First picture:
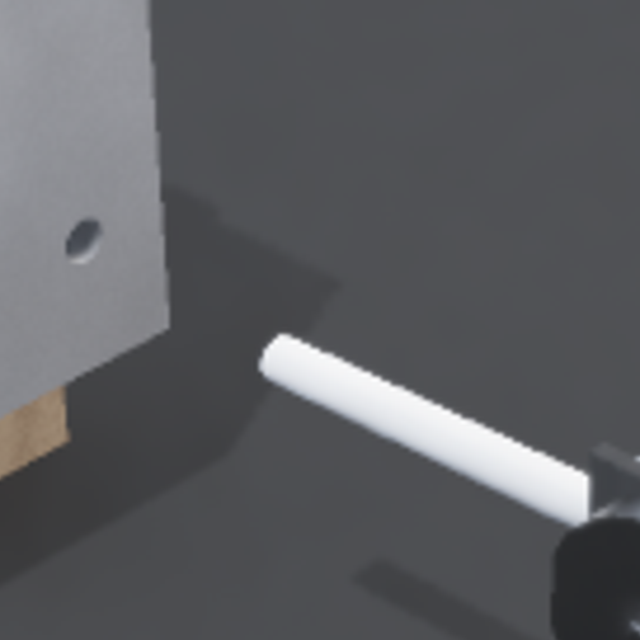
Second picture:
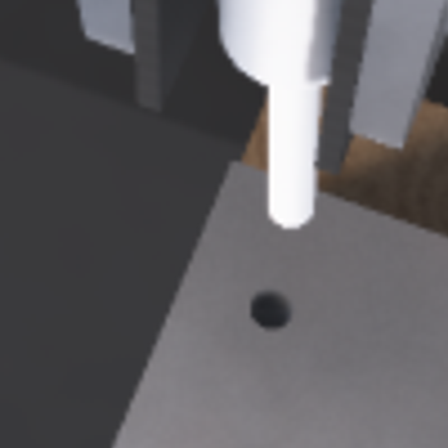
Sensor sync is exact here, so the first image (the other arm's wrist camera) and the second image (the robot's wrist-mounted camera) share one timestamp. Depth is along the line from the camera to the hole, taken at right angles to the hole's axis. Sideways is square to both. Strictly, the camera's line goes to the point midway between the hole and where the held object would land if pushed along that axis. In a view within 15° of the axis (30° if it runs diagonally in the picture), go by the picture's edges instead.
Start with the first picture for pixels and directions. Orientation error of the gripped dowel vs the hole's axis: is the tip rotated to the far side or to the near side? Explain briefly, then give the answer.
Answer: If it were straight, the gripped dowel would be seen about 52° from end-on
It's seen about 54° from end-on
Its tail end leans 54 - 52 = 2° to the far side, so its tip points to the near side
Final answer: near side
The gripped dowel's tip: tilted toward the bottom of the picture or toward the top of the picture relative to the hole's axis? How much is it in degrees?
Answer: down, 2°
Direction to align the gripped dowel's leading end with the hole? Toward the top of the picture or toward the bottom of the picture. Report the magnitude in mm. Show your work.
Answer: Tip at (278, 358), hole at (84, 241)
Gap along the axis ≈ 27.0 mm
Pushed straight in, it lands at (86, 256)
Its miss has a component of 12.9 px toward the bottom of the picture
Scale that way ≈ 10.07 px/mm
Offset = 12.9 / 10.07 = 1.3 mm
Final answer: up, 1.3 mm
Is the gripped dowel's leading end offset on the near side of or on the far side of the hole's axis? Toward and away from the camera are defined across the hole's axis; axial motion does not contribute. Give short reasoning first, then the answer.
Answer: The first picture: tip at (278, 358), hole at (84, 241)
The second picture: tip at (291, 205), hole at (271, 308)
Let g be the gap along the axis, d the offset away from the first picture's camera, and s the offset downward in the first picture
s ≈ 1.3 mm
In the first picture it looks 20.7 mm out along the axis: 0.74 g + 0.68 d = 20.7
In the second picture it looks 0.3 mm across the axis (right is positive): -0.57 d + 0.82 s = 0.3
Solving: g = 26.7 mm, d = 1.3 mm
Final answer: far side
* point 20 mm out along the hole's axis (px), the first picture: (224, 314)
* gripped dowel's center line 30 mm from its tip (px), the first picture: (544, 484)
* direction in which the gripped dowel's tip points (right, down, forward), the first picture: [-0.64, -0.29, 0.71]
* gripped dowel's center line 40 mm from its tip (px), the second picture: (296, 9)
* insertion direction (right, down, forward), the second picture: [0.00, 0.42, 0.91]
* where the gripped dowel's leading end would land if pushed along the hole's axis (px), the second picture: (277, 294)
